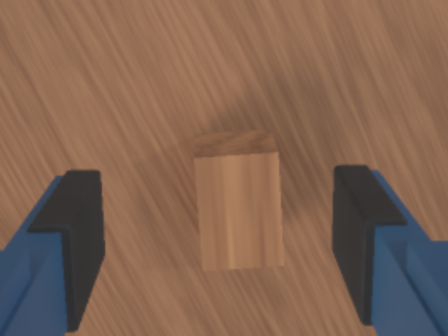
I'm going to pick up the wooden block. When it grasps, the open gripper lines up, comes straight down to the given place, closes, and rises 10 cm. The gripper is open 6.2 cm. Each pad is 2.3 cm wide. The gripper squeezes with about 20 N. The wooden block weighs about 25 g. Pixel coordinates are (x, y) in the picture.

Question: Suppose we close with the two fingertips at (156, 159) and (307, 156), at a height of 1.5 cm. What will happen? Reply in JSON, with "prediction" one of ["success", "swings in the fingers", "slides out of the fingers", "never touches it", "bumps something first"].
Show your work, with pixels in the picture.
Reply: Way in: clear.
The fingers overlap it by 1.2 cm from their tips.
Width at the pads: 3.3 cm
Once gripped, the pads press on it head-on.
Weight: about 25 g
Center of mass: (238, 197), 1.8 cm horizontally from the middle of where it's gripped
The pads can hold that.
Answer: {"prediction": "success"}
